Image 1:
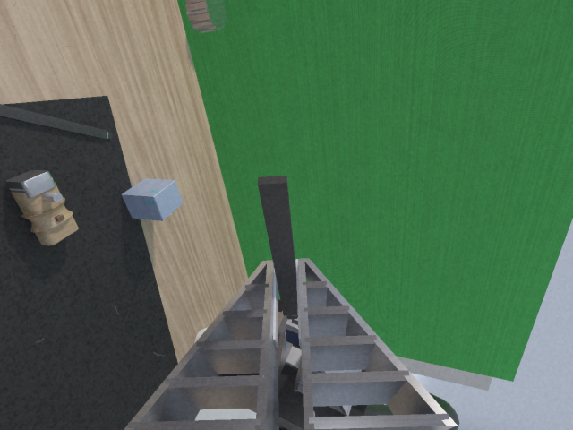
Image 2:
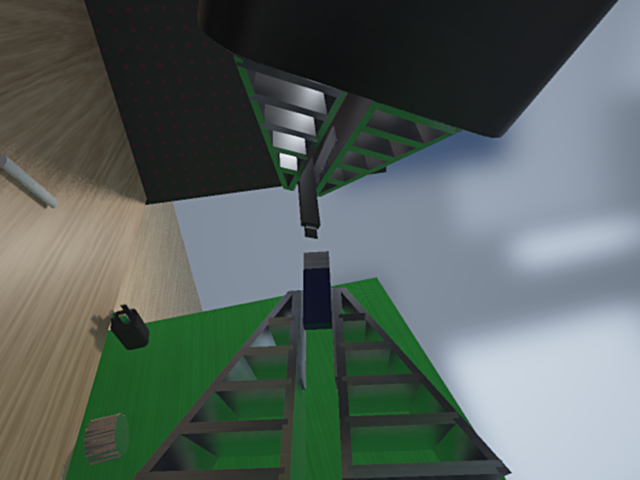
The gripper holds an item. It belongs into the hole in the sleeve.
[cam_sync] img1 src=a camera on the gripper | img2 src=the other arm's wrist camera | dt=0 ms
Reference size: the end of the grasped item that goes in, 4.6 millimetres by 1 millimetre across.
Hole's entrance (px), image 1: (296, 322)
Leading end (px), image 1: (292, 317)
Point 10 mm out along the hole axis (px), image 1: (297, 313)
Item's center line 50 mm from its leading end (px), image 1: (282, 246)
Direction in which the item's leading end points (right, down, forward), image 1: [0.07, 0.63, 0.77]
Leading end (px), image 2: (311, 237)
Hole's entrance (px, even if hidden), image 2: (316, 256)
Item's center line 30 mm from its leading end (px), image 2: (305, 176)
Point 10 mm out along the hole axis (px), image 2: (316, 231)
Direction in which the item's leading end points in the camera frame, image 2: [0.09, 0.76, -0.64]
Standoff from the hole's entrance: 6.7 mm
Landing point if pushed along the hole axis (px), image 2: (312, 253)
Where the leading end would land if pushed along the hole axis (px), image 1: (292, 323)
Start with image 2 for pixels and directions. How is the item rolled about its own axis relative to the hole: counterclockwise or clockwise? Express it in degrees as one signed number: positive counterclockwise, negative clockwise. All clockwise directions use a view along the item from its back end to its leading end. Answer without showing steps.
24.7
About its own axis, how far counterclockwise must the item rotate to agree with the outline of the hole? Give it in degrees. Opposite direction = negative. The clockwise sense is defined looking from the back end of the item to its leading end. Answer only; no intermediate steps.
-24.7
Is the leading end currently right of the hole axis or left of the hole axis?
Left
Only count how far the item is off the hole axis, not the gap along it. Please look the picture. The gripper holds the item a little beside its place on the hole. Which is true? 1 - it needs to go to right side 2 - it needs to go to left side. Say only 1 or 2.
1
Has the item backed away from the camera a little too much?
No
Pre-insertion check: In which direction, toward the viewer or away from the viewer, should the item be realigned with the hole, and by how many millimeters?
Away from the viewer, 1.1 mm
